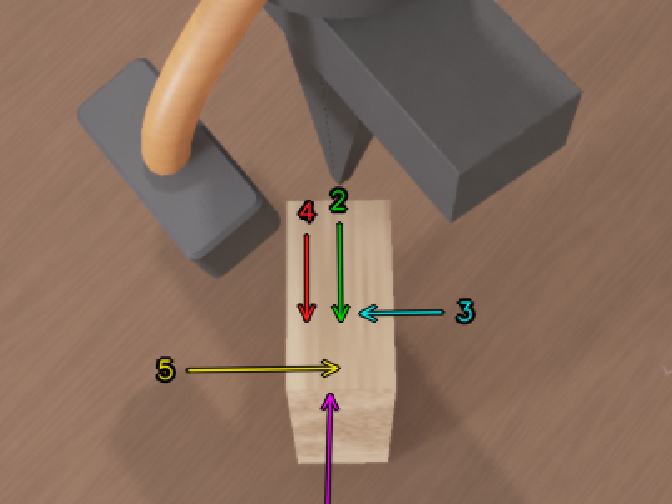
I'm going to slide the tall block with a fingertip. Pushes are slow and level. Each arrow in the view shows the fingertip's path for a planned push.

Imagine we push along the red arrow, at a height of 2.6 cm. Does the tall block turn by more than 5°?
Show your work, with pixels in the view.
The push goes from (306, 235) to (306, 319).
In the view, it goes mostly down.
The center of mass is at (340, 340). Projected to the push's height, it's at (341, 358).
The push's line passes left of the center of mass.
Pushing down, left of the center of mass, turns it counterclockwise.
Answer: Yes
